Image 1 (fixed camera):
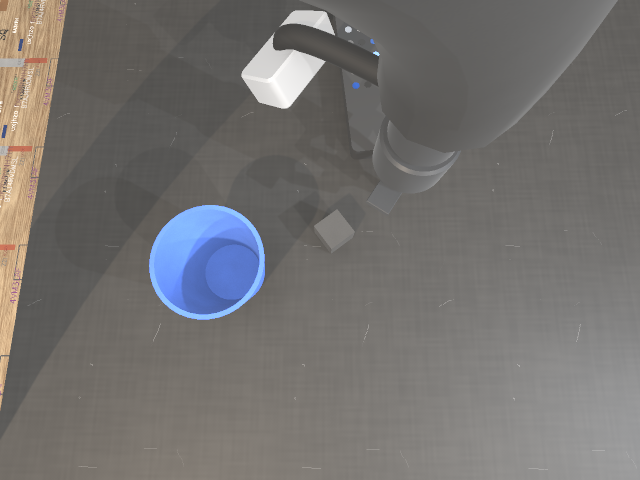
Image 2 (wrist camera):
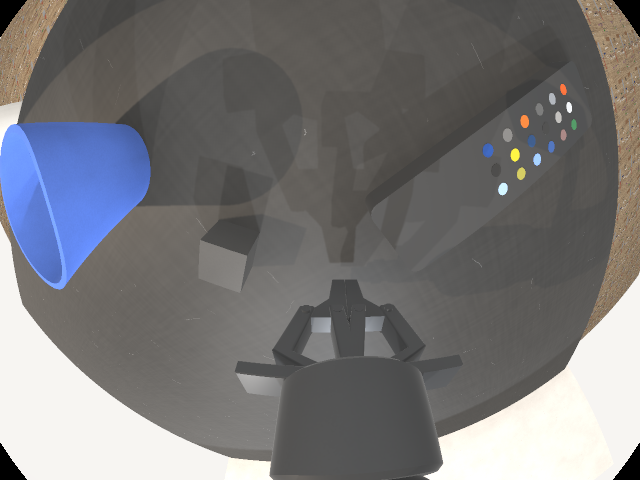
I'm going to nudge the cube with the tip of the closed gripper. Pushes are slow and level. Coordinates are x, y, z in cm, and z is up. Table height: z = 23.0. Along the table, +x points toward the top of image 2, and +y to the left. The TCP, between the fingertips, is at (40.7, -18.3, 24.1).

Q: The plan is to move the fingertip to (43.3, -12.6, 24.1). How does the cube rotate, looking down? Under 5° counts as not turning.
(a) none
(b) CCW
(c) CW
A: b
